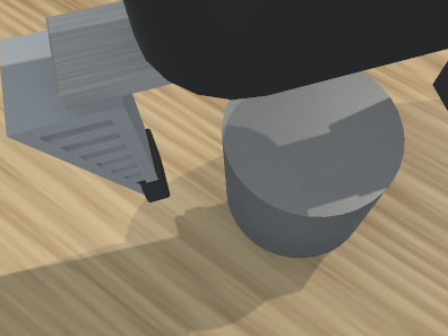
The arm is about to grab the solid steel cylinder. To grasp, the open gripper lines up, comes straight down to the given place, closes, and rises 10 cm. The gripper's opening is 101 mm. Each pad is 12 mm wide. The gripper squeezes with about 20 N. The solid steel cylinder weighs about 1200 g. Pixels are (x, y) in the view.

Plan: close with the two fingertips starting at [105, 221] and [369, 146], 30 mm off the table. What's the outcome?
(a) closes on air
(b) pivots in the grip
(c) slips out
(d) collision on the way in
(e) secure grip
d
